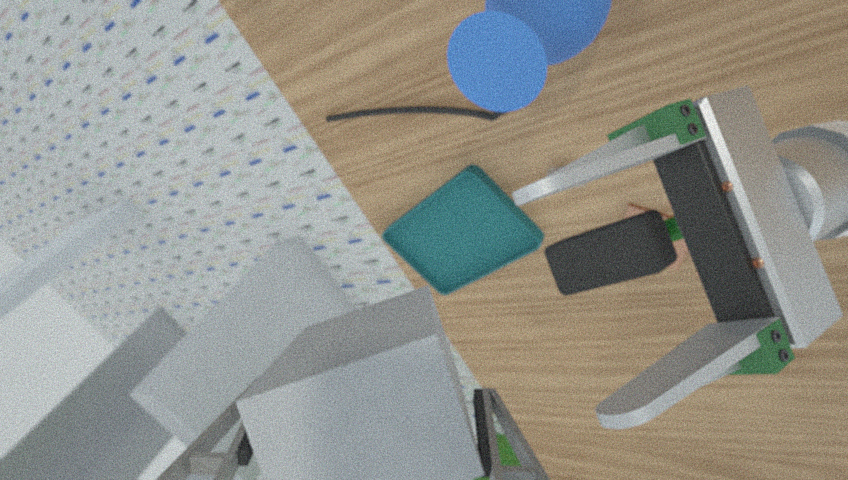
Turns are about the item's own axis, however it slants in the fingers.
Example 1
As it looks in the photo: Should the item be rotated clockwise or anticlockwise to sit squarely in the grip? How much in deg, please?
21.7° clockwise
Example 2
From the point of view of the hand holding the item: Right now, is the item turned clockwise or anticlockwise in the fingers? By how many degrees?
21.7° anticlockwise
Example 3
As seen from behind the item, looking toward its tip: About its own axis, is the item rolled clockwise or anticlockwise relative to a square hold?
anticlockwise
